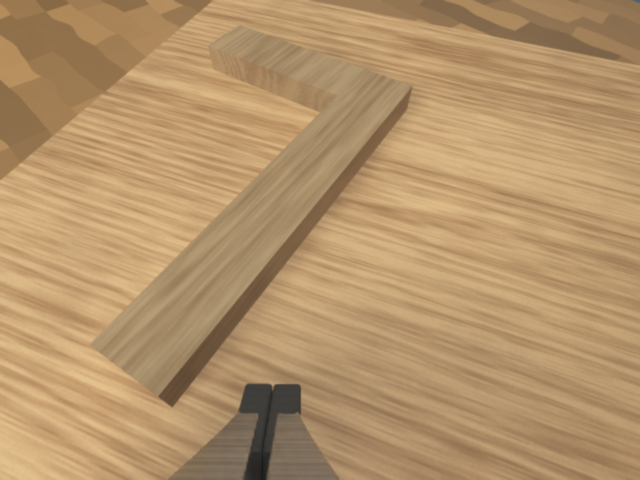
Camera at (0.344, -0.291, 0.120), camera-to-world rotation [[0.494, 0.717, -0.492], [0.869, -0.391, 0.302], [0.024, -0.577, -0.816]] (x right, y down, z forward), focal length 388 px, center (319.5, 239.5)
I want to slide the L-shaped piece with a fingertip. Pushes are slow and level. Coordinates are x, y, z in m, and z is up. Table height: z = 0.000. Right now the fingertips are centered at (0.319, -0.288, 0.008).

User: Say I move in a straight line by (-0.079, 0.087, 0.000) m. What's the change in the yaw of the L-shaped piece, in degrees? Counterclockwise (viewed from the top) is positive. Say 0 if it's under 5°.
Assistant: 0
